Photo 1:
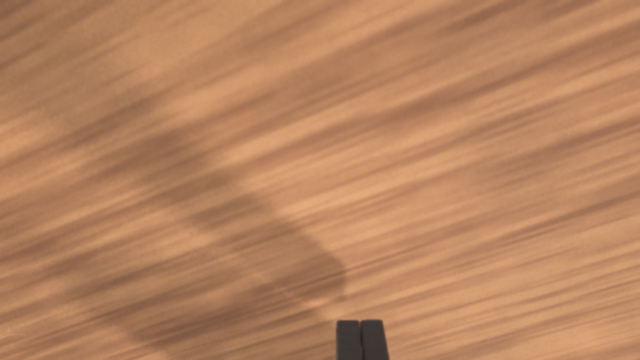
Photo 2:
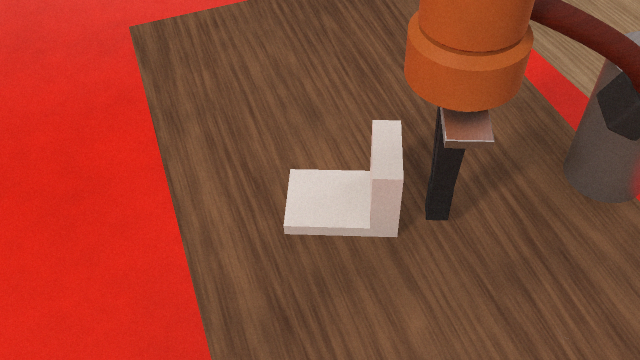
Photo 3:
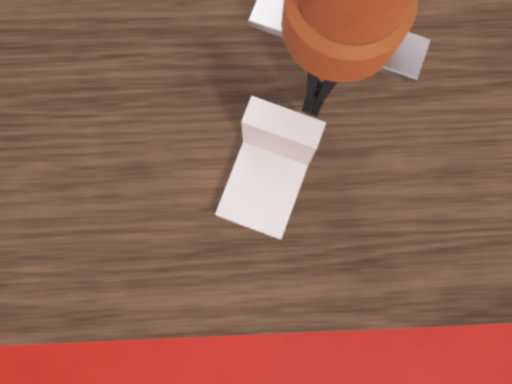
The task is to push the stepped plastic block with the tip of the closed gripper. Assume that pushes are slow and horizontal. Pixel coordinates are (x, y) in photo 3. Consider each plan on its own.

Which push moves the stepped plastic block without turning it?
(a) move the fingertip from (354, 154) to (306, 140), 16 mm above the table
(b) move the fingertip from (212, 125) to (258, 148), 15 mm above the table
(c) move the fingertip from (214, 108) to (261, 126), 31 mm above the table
(b)

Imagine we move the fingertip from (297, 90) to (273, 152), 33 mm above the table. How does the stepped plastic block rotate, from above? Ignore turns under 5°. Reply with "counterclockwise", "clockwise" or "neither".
neither

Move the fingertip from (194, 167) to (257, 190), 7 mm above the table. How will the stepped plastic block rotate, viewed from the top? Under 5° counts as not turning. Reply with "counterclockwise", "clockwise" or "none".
counterclockwise
